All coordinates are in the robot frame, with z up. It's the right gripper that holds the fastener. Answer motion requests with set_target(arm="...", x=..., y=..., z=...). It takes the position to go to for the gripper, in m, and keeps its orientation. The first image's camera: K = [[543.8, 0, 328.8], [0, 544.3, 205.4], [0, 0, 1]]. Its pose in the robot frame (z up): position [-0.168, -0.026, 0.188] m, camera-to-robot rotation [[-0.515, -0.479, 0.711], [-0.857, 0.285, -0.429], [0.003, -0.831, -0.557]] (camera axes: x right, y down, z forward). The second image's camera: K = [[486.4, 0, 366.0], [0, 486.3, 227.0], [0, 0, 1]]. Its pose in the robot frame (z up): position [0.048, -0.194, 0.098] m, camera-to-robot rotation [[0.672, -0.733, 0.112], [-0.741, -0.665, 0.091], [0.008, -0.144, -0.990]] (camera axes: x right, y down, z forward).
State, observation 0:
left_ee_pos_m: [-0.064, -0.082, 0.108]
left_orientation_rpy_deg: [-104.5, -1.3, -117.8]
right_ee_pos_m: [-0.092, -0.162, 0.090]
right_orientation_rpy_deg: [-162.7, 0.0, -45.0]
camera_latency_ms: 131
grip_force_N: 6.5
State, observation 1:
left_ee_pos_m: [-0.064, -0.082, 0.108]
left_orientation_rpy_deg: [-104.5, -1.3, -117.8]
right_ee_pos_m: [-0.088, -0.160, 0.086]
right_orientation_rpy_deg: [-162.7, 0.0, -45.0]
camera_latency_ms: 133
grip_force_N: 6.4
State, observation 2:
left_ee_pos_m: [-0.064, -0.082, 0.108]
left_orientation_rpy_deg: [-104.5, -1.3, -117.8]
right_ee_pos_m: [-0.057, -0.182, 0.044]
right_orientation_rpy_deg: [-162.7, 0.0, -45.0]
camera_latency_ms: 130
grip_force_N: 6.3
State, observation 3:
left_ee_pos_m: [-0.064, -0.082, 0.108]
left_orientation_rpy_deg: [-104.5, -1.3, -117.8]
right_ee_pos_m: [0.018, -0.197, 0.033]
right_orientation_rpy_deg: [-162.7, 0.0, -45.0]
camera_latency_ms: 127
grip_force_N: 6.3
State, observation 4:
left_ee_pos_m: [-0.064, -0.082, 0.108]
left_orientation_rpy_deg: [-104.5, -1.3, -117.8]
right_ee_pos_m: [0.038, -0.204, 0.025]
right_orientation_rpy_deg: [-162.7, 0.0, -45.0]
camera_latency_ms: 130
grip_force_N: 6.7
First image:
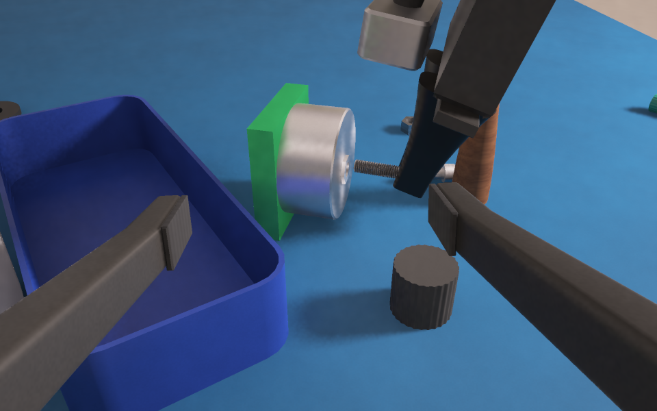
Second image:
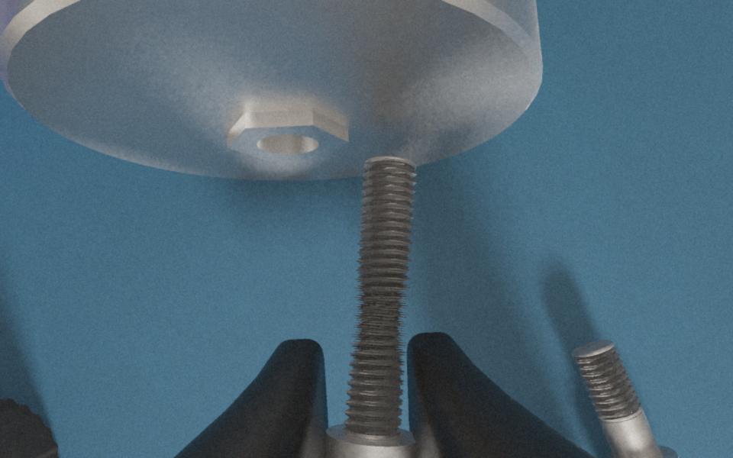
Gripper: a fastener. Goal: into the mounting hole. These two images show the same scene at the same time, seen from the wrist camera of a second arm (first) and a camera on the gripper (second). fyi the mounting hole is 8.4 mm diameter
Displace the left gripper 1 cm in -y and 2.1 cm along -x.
set_target(arm="left", x=-0.085, y=-0.092, z=0.108)
